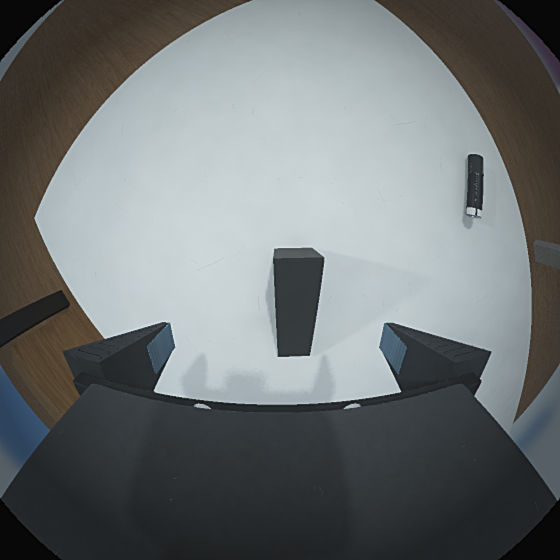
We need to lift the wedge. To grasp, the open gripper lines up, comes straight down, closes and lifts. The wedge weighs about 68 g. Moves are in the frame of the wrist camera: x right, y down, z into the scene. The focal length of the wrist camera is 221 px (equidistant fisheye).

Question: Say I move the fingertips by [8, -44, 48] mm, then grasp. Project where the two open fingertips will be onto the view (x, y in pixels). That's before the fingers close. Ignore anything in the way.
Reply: [215, 254] and [362, 255]

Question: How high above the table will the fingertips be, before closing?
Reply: 28 mm

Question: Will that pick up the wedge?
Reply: Yes

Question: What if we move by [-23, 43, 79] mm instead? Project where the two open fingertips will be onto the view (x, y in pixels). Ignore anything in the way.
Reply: [194, 359] and [310, 362]

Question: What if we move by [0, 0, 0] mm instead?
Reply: [172, 335] and [381, 335]
